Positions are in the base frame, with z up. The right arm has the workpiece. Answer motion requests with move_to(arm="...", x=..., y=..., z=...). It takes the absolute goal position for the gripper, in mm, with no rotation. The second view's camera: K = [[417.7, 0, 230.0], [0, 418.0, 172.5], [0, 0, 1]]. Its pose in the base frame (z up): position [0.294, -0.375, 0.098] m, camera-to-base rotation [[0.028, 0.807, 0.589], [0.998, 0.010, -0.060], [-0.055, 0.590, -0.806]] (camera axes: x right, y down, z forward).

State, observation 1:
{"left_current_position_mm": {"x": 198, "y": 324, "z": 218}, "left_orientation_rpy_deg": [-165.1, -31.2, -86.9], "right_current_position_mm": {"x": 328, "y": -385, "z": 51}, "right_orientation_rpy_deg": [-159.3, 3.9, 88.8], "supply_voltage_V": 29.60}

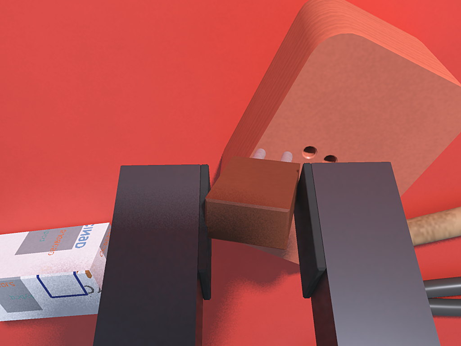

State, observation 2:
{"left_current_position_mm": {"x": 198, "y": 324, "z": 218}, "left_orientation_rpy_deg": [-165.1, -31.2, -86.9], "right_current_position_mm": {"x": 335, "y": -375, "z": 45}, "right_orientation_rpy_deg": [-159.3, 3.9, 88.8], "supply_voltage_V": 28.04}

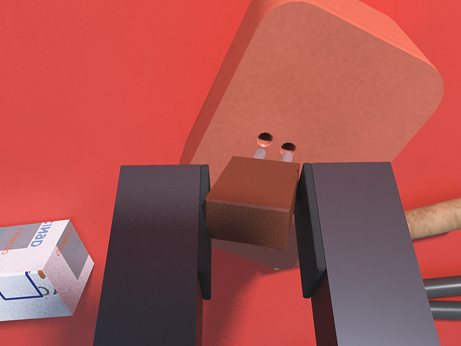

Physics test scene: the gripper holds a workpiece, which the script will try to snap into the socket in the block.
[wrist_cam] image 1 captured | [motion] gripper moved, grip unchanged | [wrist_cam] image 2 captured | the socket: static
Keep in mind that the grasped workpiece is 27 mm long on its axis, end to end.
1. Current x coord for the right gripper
335 mm
